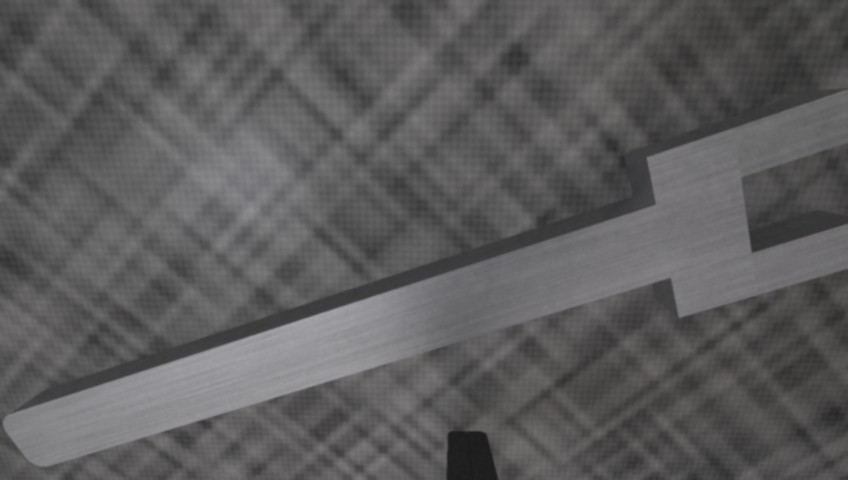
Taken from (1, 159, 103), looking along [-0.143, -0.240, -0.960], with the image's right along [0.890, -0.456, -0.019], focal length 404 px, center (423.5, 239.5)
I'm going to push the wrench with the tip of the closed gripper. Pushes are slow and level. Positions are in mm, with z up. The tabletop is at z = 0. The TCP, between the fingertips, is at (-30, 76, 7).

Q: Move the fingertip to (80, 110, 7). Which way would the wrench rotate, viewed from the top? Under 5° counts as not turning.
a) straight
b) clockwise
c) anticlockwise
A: c
